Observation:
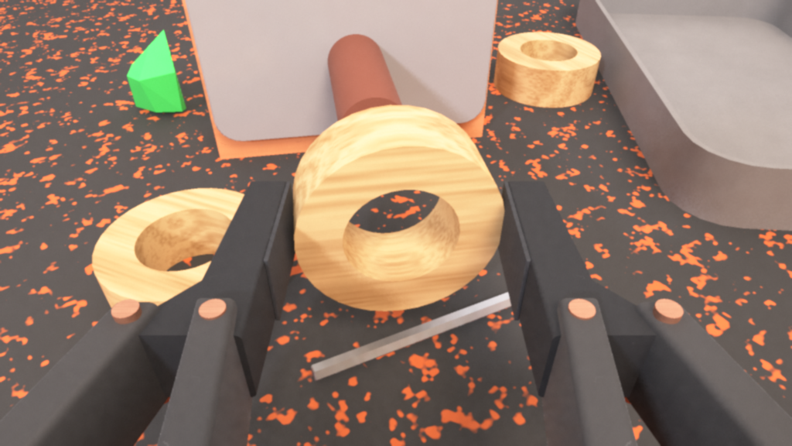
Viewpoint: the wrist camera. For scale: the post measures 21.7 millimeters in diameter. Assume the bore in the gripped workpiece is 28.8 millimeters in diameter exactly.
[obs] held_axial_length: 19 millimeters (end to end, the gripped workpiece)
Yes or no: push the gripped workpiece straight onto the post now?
Yes. It's lined up and straight, so guide it straight on.
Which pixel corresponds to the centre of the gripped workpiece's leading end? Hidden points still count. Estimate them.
(389,192)
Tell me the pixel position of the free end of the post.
(374,129)
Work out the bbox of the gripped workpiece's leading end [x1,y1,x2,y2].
[293, 104, 482, 262]
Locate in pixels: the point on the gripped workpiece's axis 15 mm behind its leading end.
(399,227)
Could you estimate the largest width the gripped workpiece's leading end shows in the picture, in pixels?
191 px
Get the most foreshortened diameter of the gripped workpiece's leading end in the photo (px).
154 px
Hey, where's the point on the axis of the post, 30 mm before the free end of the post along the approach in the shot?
(389,183)
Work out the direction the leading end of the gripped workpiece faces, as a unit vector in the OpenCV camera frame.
[-0.16, -0.63, 0.76]
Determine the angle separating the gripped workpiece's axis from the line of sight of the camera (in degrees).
37 degrees
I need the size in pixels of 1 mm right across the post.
3.2
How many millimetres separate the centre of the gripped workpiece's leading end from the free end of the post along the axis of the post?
32.2 mm
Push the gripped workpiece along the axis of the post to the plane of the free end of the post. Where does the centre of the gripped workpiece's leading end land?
(373,132)
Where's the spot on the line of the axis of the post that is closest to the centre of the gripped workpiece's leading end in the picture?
(390,188)
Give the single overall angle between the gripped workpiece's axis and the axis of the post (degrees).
0 degrees
